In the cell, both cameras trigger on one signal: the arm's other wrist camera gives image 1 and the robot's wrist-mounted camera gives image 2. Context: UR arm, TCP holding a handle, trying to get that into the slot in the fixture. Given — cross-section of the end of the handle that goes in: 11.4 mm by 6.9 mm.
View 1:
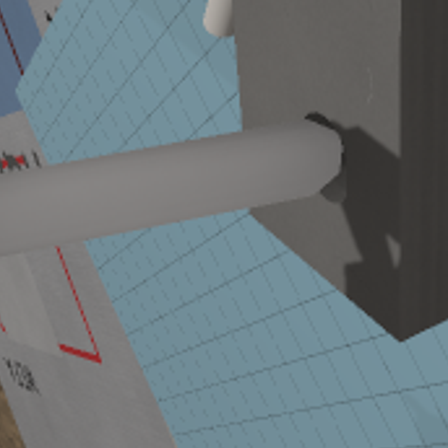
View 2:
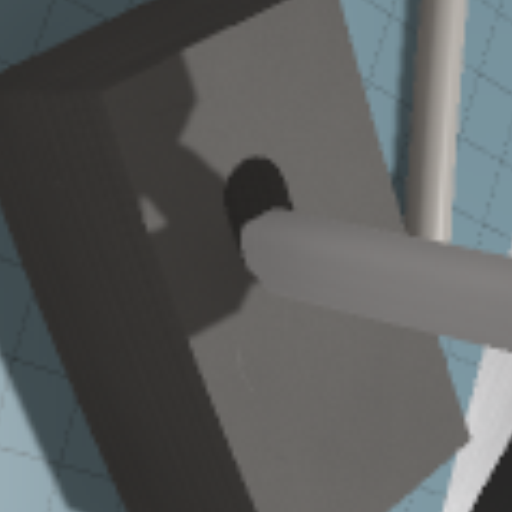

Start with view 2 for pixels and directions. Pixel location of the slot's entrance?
[261, 213]

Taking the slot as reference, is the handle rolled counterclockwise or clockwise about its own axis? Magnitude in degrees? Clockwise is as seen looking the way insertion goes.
Counterclockwise, 2°

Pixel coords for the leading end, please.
[253, 246]

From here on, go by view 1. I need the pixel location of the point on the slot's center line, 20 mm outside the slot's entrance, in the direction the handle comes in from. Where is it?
[205, 208]

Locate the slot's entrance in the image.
[324, 158]

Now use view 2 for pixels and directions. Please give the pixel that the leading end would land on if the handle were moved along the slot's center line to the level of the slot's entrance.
[250, 245]

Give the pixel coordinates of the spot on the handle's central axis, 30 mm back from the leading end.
[445, 290]

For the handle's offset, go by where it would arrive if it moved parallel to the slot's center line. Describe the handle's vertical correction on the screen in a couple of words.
Move it up

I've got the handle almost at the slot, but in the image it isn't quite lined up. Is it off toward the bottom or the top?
bottom

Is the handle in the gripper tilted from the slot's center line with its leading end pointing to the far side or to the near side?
Near side

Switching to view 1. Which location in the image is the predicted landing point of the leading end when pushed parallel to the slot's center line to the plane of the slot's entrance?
[337, 151]

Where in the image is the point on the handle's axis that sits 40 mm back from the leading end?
[66, 203]

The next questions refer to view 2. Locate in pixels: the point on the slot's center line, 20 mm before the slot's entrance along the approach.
[367, 223]

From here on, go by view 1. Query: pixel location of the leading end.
[333, 153]
